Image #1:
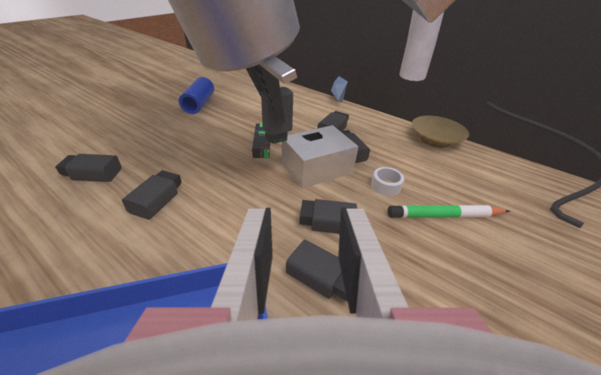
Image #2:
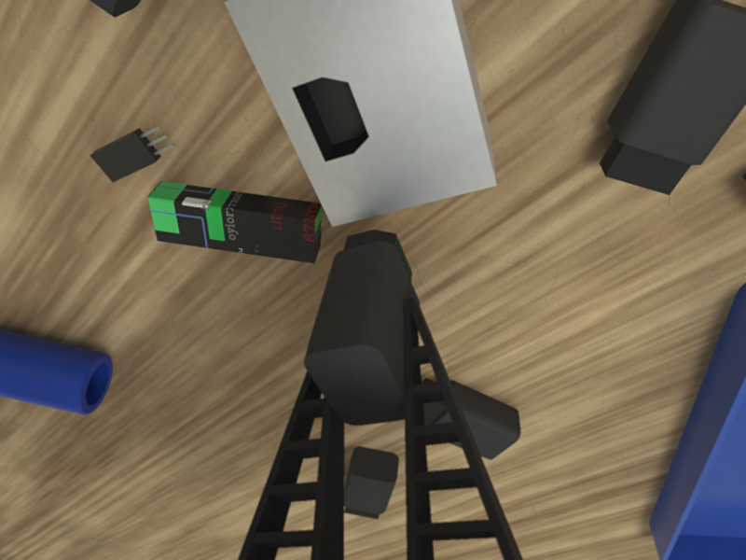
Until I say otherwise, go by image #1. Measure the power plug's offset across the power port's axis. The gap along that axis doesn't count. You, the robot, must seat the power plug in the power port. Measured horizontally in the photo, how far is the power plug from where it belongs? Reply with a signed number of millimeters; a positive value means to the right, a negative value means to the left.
-36.0 mm
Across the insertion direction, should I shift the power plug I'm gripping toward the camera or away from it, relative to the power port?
I should shift it away from the camera.
